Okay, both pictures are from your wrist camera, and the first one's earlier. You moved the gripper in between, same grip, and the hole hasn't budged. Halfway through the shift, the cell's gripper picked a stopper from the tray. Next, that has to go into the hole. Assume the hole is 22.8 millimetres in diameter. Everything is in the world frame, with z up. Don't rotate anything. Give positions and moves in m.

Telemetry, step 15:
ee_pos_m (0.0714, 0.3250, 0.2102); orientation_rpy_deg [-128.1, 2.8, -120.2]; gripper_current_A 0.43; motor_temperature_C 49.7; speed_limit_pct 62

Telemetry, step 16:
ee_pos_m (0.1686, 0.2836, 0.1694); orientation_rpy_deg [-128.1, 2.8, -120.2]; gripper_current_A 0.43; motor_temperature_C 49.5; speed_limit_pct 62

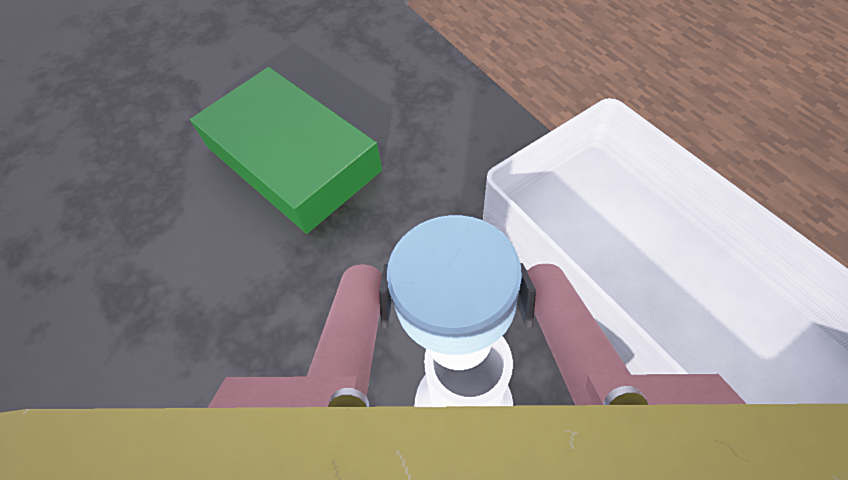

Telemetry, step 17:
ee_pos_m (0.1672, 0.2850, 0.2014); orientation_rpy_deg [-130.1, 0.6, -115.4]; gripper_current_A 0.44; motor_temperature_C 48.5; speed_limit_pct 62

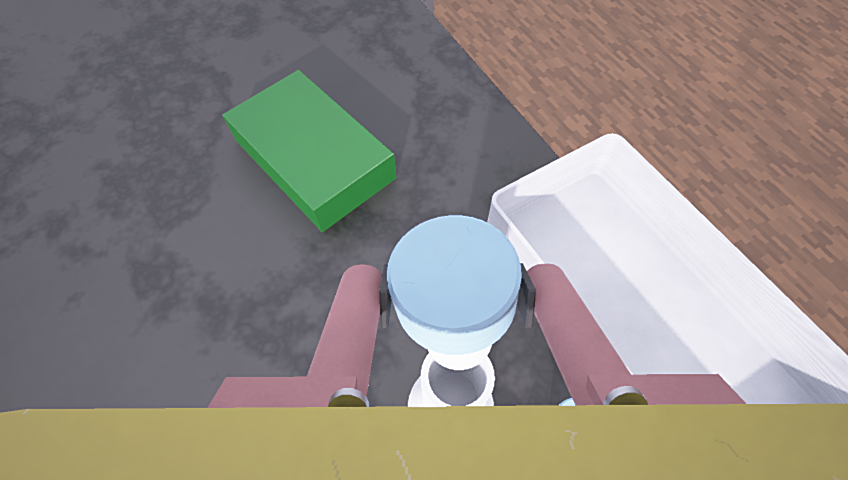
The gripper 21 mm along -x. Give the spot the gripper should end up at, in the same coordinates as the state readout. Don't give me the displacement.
(0.1462, 0.2850, 0.2014)

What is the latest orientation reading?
[-130.1, 0.6, -115.4]
